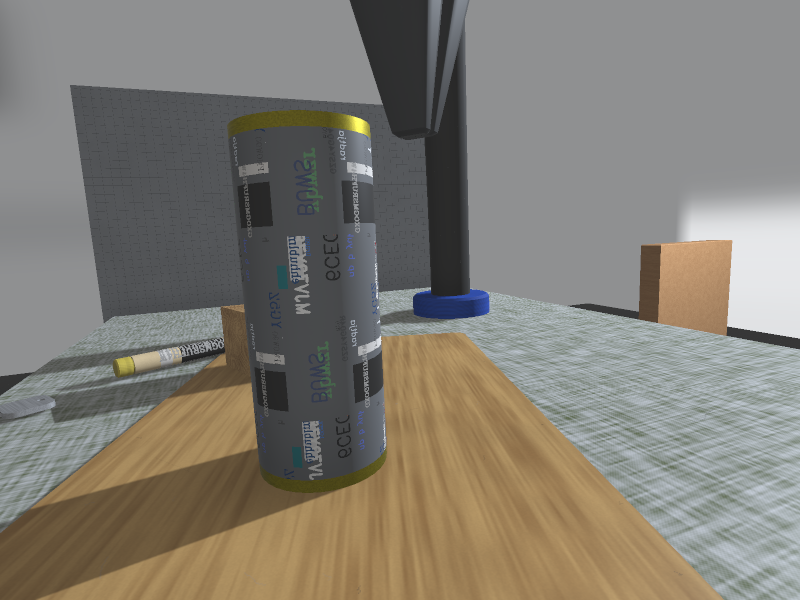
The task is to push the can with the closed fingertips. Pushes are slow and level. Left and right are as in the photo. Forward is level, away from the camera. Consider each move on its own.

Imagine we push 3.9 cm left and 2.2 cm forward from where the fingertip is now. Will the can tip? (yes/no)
yes

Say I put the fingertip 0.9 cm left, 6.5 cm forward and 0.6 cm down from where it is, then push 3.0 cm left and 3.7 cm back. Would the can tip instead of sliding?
Yes.
